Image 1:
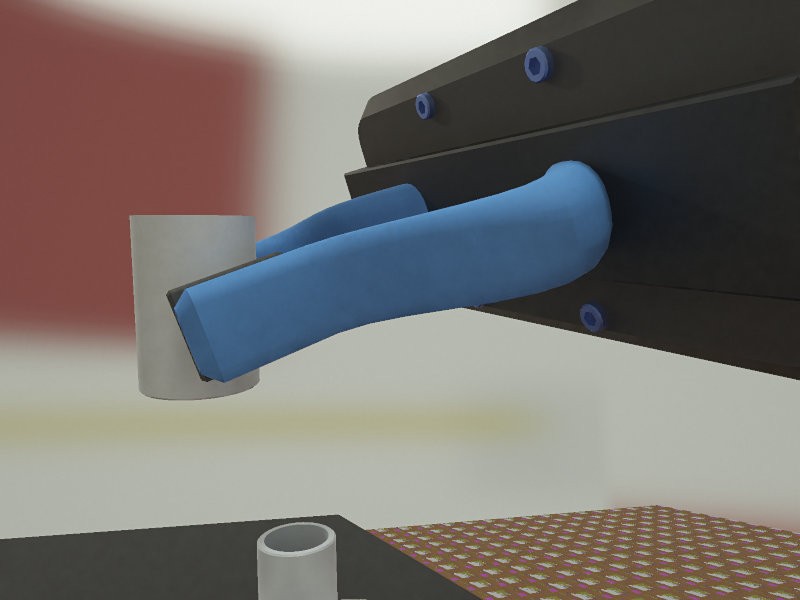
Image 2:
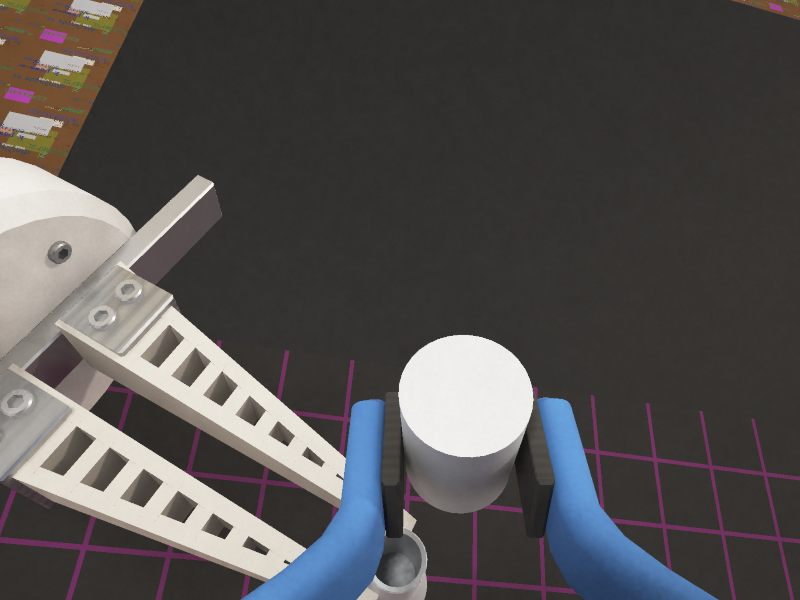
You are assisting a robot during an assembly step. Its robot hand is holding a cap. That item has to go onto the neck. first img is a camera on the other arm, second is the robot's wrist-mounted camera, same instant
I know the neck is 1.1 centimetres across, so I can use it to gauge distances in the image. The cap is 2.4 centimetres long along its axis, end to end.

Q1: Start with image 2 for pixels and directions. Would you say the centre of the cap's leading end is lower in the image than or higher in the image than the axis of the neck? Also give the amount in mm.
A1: higher, 10.8 mm
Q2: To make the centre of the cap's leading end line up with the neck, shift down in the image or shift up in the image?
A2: down
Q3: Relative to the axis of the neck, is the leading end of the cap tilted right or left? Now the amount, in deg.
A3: right, 5°
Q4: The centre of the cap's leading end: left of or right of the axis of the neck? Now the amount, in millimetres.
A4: right, 8.8 mm
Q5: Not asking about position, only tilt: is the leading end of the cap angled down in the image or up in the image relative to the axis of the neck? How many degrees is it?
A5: down, 1°
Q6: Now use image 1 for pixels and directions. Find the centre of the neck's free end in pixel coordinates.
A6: (296, 537)
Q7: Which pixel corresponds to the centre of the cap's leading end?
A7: (201, 385)
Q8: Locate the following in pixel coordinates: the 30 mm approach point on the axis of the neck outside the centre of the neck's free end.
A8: (290, 325)
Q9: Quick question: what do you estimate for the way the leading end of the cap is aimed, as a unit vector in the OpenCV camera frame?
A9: [0.00, 0.99, 0.12]
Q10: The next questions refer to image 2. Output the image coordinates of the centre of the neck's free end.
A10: (396, 559)
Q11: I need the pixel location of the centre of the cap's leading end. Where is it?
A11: (457, 459)
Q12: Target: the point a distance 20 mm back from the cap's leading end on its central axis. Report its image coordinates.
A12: (463, 406)
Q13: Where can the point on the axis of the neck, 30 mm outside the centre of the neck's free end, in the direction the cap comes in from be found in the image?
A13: (404, 517)
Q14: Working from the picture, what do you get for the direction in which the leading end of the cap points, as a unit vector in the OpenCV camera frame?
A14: [0.04, 0.57, 0.82]
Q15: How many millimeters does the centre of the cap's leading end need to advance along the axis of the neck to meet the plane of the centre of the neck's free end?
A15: 21.4 mm
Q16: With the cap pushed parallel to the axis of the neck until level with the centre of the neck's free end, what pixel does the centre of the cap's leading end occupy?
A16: (443, 497)
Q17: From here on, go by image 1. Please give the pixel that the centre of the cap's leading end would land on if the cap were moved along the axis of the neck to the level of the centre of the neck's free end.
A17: (206, 531)
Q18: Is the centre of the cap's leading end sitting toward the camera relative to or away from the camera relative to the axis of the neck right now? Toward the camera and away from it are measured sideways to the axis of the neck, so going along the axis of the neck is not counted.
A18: away
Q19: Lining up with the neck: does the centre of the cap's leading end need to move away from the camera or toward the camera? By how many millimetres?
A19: toward, 6.2 mm
